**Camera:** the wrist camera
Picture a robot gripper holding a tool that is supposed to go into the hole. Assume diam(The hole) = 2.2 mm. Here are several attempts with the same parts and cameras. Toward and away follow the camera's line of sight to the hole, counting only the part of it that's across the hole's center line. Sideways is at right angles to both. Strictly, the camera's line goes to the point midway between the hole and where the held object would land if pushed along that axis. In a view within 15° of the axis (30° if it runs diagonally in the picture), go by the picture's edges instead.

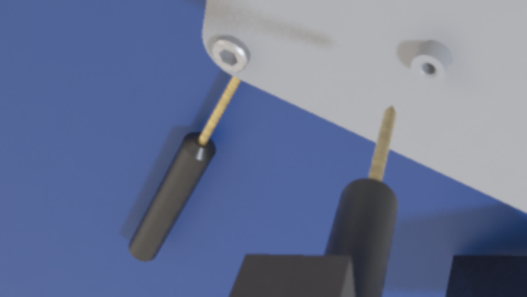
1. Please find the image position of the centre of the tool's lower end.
(392, 106)
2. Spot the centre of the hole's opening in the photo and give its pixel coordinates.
(427, 70)
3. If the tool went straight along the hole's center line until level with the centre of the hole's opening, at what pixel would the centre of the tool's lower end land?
(414, 59)
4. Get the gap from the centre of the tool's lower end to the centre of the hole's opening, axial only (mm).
11.6 mm

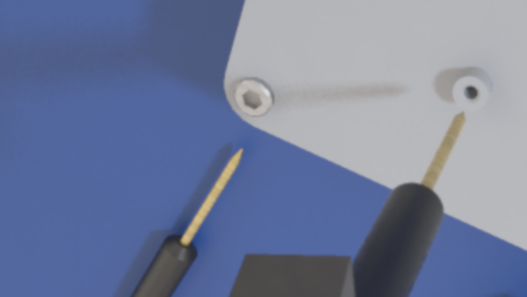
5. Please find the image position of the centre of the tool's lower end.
(463, 112)
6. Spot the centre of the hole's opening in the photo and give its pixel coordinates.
(470, 93)
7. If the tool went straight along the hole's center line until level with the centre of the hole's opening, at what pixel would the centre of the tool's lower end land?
(470, 93)
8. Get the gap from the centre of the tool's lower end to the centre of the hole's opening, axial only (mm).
6.9 mm

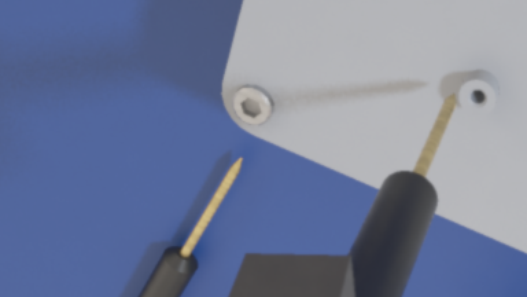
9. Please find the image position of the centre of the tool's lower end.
(454, 94)
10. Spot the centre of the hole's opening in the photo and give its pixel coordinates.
(477, 98)
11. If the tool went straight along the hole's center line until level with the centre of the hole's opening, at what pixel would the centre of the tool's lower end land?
(455, 90)
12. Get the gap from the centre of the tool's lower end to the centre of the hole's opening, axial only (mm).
1.2 mm

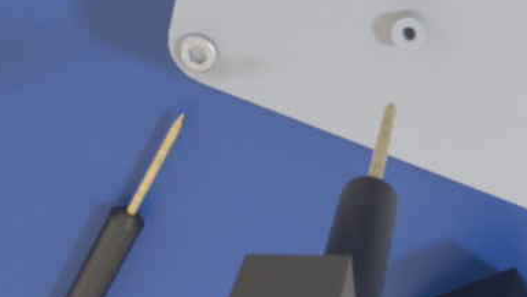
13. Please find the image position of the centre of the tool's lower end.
(392, 102)
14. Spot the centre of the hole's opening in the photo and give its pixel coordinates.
(408, 34)
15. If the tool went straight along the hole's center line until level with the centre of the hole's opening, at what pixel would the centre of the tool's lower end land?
(404, 50)
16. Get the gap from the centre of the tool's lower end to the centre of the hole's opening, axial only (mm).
20.7 mm

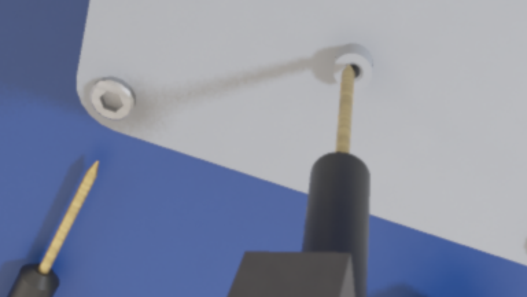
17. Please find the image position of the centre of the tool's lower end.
(348, 64)
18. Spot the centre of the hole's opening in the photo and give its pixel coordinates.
(352, 72)
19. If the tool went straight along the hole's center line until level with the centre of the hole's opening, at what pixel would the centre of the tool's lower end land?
(348, 64)
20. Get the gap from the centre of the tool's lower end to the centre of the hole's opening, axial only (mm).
0.2 mm

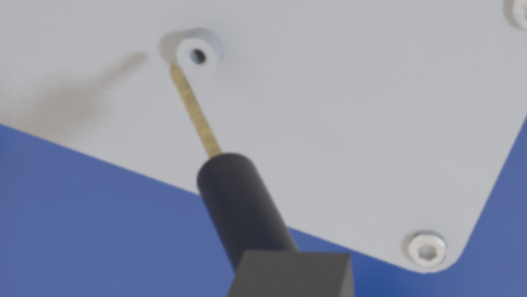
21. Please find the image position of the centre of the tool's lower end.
(171, 63)
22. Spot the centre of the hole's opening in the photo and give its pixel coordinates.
(197, 57)
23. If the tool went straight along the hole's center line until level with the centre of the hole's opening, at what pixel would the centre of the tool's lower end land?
(174, 58)
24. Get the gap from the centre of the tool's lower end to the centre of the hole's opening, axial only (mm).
1.7 mm

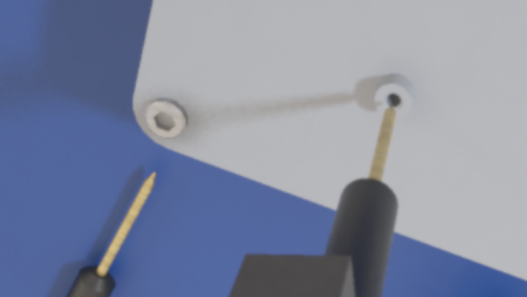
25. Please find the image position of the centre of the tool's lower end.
(392, 106)
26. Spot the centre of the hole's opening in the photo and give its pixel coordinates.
(393, 101)
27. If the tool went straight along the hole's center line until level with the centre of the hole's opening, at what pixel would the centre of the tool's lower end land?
(393, 101)
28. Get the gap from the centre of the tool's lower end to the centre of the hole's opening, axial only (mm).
1.6 mm

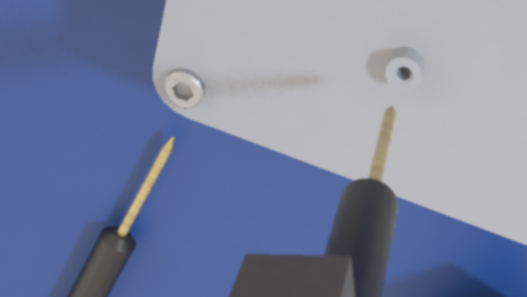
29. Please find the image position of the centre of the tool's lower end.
(392, 106)
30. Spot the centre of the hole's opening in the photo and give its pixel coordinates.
(403, 74)
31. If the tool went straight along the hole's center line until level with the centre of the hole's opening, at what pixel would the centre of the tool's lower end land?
(398, 80)
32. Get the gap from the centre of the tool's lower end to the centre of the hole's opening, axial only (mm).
8.6 mm
